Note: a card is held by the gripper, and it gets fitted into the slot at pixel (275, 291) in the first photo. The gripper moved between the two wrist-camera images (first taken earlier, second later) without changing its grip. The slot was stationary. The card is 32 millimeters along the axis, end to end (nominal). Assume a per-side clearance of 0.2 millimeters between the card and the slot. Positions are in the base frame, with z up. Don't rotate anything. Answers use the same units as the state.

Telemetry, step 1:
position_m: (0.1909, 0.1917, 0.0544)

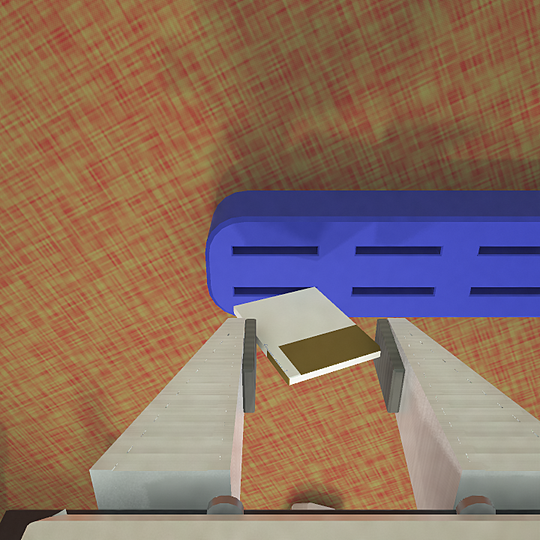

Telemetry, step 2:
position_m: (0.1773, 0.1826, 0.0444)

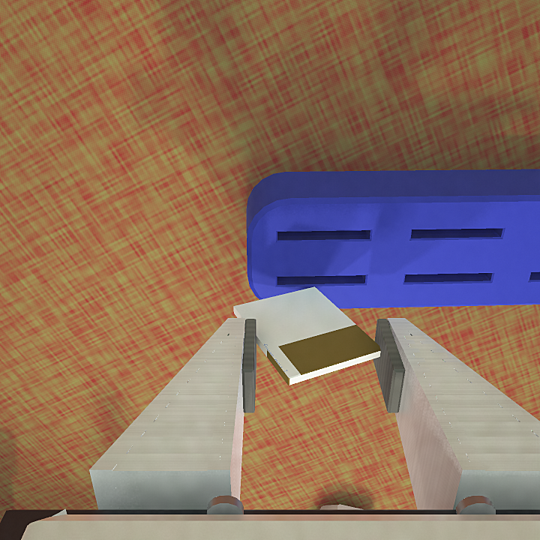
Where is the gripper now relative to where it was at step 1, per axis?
(-0.0136, -0.0091, -0.0100)
